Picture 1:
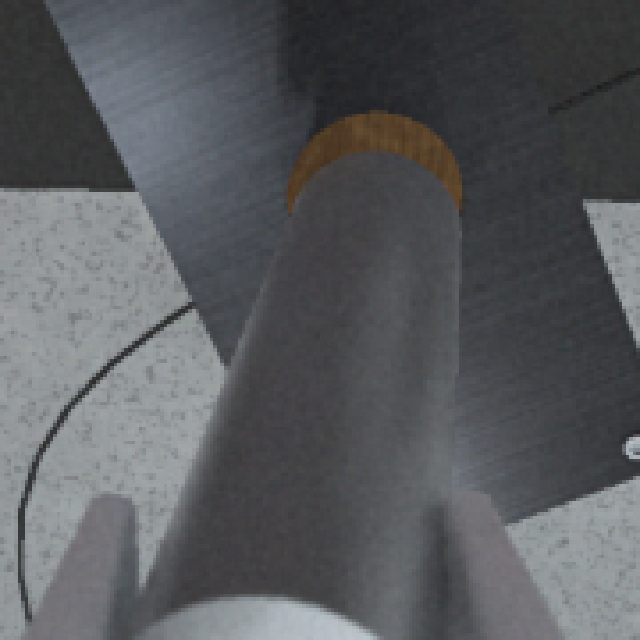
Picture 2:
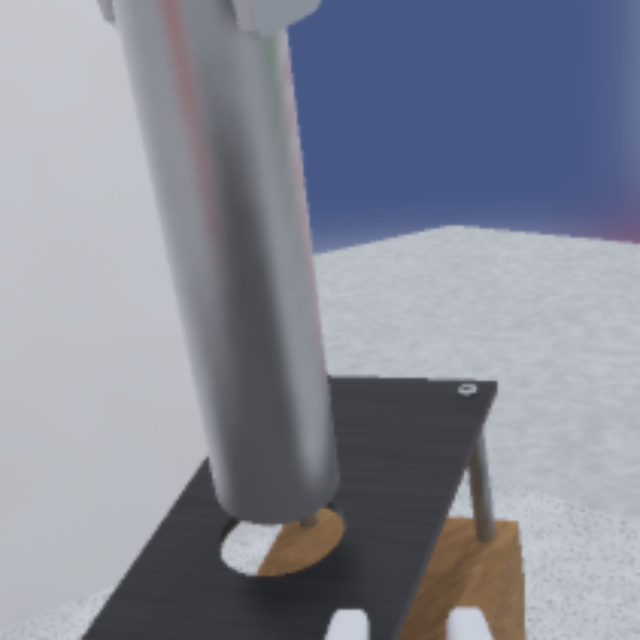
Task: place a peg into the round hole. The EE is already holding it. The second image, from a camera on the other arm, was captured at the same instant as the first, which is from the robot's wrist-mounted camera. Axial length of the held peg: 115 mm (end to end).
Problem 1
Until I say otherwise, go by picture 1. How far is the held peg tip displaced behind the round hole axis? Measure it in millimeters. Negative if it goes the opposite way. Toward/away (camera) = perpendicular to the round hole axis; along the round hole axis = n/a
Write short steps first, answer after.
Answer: Picture 1: tip at (374, 235), round hole at (374, 199)
Picture 2: tip at (277, 483), round hole at (281, 533)
Let g be the gap along the axis, d the offset away from picture 1's camera, and s the offset to the right in picture 1
s ≈ -0.9 mm
In picture 1 it looks 4.9 mm out along the axis: 0.29 g + 0.96 d + 0.01 s = 4.9
In picture 2 it looks 9.5 mm out along the axis: 0.8 g + 0.43 d + 0.42 s = 9.5
Solving: g = 11.5 mm, d = 1.7 mm
Final answer: 1.7
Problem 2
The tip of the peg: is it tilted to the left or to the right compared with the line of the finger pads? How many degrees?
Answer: 7° right
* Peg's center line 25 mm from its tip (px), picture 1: (360, 297)
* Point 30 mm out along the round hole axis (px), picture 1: (386, 266)
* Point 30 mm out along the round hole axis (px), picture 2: (248, 407)
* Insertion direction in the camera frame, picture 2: [0.15, 0.79, 0.60]
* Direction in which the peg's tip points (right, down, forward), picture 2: [0.07, 0.75, 0.66]
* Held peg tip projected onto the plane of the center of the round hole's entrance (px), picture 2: (289, 529)
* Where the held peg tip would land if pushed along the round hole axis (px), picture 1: (370, 211)
